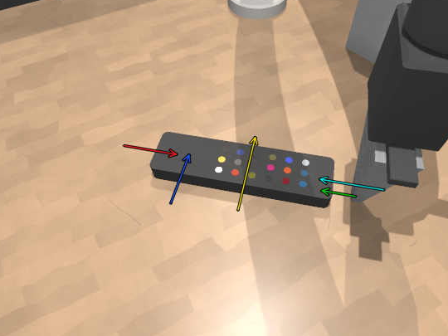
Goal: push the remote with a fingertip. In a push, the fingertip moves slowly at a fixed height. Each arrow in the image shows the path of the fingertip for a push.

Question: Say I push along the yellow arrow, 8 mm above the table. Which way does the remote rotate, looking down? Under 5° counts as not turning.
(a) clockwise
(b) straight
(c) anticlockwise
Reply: c
